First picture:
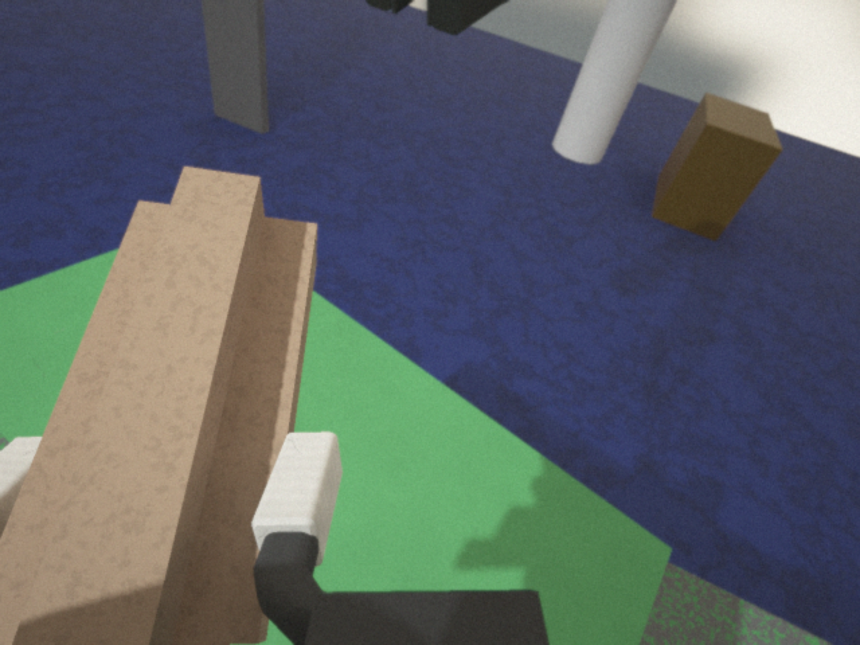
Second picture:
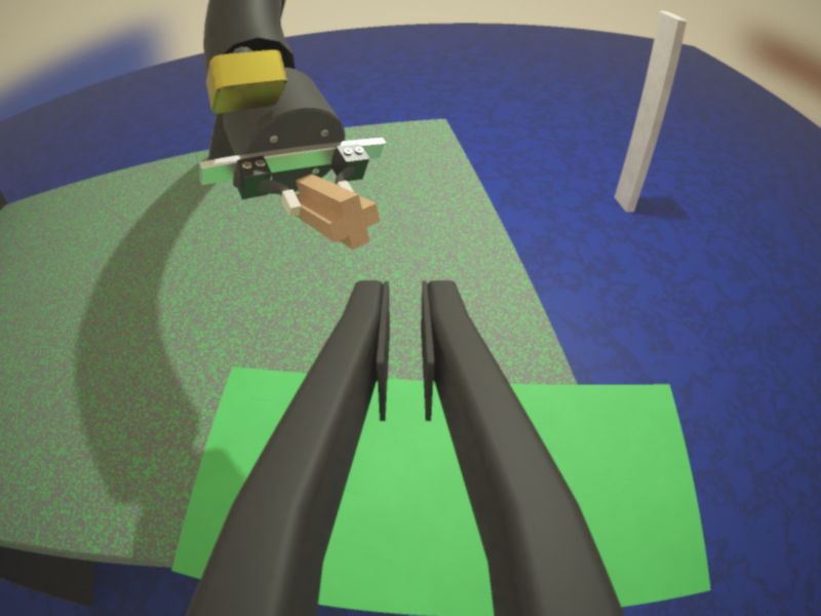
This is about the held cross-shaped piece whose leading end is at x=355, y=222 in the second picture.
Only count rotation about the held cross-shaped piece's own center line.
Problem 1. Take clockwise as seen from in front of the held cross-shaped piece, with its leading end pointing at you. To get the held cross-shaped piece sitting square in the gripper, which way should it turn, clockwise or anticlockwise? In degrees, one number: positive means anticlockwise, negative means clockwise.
-13

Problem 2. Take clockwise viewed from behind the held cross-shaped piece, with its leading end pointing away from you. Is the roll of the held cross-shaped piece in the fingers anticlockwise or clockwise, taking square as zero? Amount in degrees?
13 deg clockwise
